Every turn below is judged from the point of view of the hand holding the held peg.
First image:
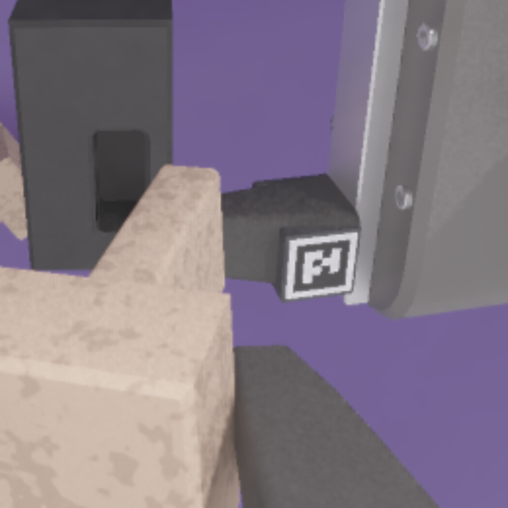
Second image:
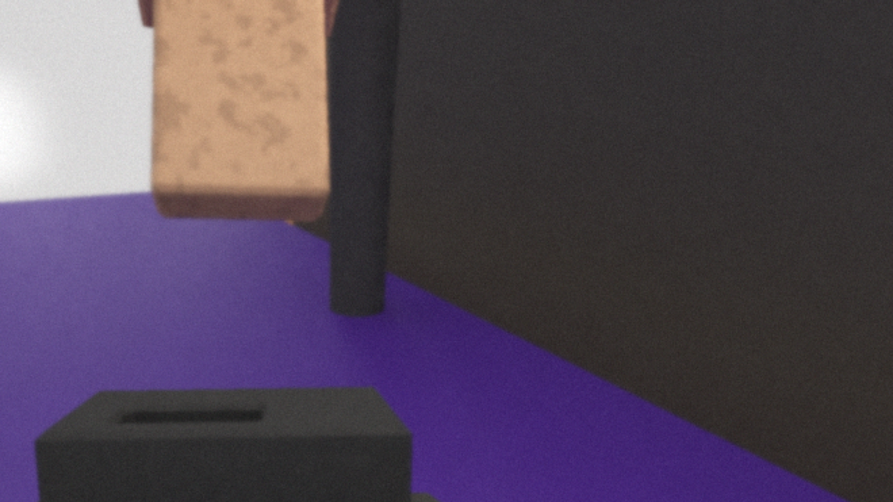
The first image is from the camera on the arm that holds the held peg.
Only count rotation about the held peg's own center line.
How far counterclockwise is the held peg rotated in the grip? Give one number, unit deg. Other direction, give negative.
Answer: +4
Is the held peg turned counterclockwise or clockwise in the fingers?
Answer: counterclockwise
